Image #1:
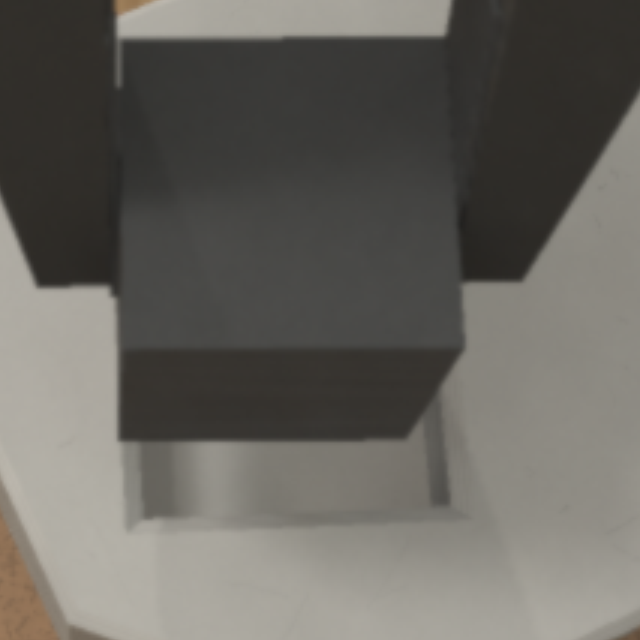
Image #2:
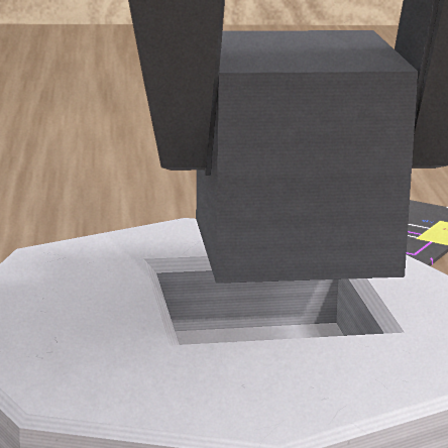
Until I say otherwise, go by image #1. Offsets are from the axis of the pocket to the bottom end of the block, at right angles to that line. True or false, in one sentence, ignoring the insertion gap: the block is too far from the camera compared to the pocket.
True, it is too far from the camera.
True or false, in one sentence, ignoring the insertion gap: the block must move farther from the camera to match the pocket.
False, it must not move farther from the camera.
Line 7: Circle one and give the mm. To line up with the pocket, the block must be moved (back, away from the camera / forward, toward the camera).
Forward, toward the camera, 1.7 mm
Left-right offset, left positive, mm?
4.4 mm
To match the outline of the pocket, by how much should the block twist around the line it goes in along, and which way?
Anticlockwise, 2.3°.
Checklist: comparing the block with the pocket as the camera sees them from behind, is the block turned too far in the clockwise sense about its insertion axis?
Yes
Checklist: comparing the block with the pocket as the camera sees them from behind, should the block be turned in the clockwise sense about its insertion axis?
No
